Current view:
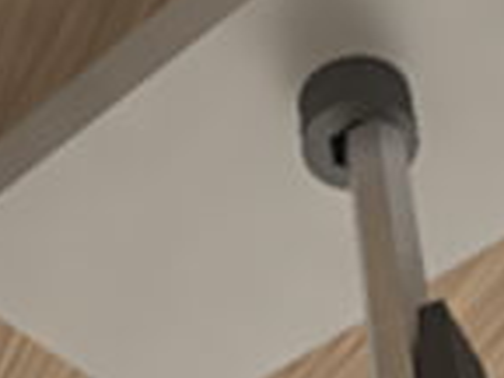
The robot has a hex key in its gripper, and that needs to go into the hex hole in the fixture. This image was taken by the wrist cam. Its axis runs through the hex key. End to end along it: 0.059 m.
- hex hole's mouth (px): (360, 146)
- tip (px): (373, 140)
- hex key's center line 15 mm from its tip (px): (387, 243)
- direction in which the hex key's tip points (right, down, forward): [-0.02, -0.74, 0.68]
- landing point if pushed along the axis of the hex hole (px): (373, 139)
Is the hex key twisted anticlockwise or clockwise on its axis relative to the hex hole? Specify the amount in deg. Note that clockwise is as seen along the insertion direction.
clockwise, 13°
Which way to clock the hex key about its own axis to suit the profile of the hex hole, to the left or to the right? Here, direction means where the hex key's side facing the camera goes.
left
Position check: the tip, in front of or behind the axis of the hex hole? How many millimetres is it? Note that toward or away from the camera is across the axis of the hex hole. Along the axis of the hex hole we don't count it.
in front, 0.7 mm
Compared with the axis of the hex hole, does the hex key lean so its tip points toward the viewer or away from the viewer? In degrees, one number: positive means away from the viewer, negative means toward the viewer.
0
